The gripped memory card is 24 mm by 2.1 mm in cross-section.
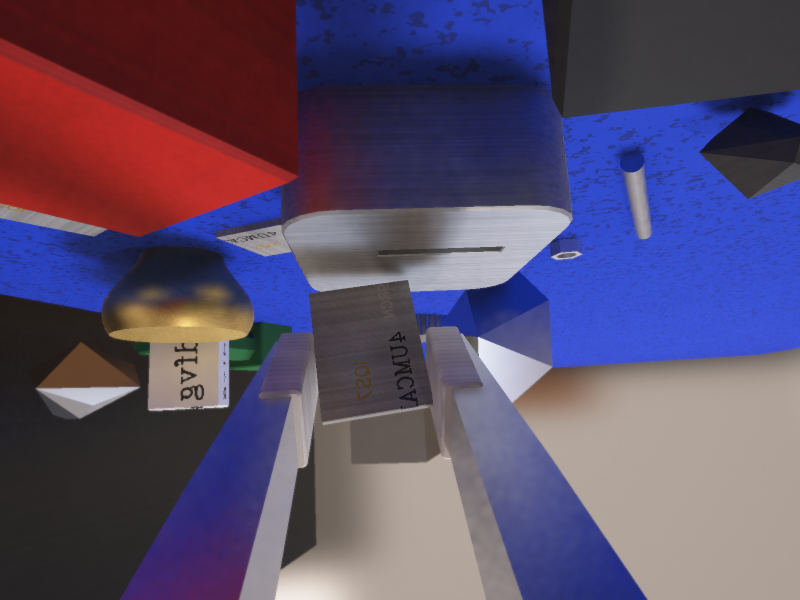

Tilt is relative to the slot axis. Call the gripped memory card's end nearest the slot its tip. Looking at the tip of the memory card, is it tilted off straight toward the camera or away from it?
Away
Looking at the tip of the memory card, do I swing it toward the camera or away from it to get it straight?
Toward
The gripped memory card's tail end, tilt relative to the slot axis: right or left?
right
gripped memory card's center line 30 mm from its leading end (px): (377, 405)
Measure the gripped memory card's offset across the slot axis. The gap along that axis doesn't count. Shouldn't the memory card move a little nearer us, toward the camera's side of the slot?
Yes
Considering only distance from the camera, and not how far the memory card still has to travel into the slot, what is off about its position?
It is too far from the camera
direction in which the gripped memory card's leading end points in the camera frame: [-0.18, -0.86, 0.48]
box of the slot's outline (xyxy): [378, 246, 504, 256]
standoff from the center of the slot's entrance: 2.9 mm
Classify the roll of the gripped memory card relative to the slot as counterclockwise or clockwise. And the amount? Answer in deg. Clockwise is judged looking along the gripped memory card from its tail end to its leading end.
0°
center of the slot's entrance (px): (440, 251)
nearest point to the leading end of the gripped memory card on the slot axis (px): (441, 265)
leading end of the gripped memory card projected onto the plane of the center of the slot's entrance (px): (358, 276)
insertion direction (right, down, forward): [-0.05, -0.98, 0.17]
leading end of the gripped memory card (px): (359, 288)
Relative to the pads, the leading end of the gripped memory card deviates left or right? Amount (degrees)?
left, 6°
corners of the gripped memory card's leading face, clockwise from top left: (308, 292), (407, 279), (407, 283), (309, 297)
